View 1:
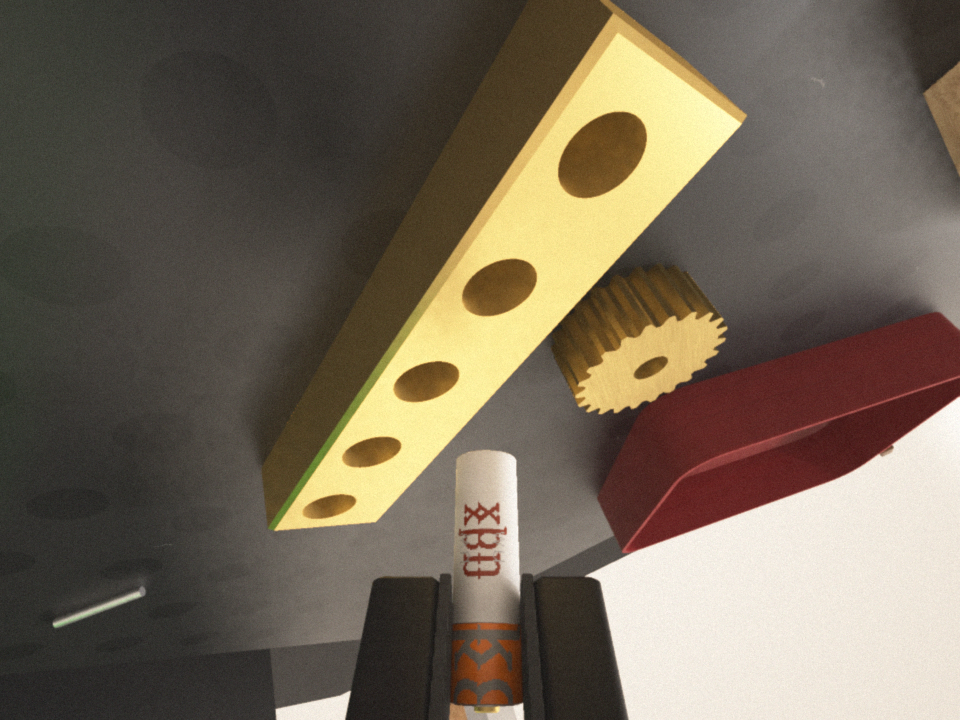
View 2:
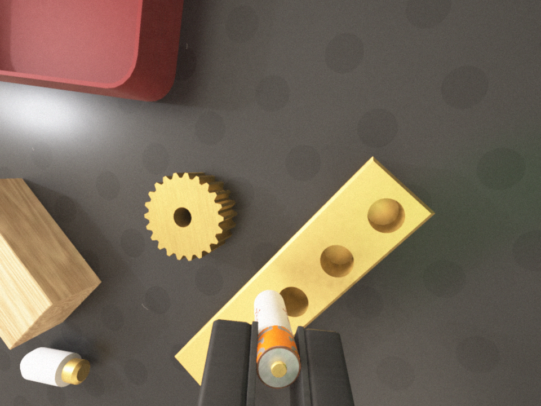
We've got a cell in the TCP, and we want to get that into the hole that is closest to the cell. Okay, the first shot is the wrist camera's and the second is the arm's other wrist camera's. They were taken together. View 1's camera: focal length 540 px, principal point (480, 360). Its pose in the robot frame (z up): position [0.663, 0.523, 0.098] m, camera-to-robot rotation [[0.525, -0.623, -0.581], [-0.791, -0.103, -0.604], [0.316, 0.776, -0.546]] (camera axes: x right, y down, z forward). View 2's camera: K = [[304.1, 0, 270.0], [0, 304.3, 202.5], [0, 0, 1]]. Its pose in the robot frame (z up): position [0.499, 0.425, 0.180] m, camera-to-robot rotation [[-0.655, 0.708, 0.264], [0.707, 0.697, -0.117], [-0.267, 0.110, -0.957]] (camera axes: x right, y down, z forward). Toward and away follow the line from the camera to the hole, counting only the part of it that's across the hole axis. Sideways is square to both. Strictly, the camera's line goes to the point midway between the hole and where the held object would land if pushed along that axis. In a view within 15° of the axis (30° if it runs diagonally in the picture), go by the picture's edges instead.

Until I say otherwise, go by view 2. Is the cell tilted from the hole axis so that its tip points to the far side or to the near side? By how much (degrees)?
Far side, 11°
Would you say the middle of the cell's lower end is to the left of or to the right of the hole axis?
Left
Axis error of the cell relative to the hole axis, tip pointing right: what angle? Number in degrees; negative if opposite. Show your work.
Tip at (269, 304)
50 mm back along its center line: (278, 368)
If it were straight, that would be at (227, 370)
The difference has a component of 44.3 px right
At about 3.22 px/mm, that's 44.3 / 3.22 = 13.8 mm
Its tail end leans asin(13.8 / 50) = 16° that way, so its tip points left
Answer: -16
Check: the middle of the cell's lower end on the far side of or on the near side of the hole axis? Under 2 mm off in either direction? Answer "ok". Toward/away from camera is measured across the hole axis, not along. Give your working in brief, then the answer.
View 2: tip at (269, 304), hole at (292, 302)
View 1: tip at (486, 459), hole at (426, 382)
Let g be the gap along the axis, d the offset away from view 2's camera, and s the offset to the right in view 2
s ≈ -9.9 mm
In view 2 it looks 6.1 mm out along the axis: 0.45 g + 0.89 d + 0.06 s = 6.1
In view 1 it looks 22.1 mm out along the axis: 0.84 g - 0.5 d - 0.21 s = 22.1
Solving: g = 21.8 mm, d = -3.5 mm
Answer: Near side
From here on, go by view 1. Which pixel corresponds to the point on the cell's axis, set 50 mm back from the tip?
(486, 704)
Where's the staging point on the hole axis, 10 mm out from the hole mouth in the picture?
(437, 415)
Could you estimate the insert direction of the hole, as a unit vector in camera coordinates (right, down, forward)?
[-0.32, -0.78, 0.55]
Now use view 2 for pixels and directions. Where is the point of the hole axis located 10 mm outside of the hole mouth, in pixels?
(288, 310)
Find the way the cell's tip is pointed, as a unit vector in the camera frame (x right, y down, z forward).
[-0.07, -0.07, 1.00]
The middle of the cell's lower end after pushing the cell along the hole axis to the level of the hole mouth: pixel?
(279, 287)
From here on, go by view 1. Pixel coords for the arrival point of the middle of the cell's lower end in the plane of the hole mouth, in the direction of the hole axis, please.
(459, 387)
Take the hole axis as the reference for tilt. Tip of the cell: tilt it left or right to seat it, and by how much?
Left by 19°
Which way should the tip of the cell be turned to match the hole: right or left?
Left
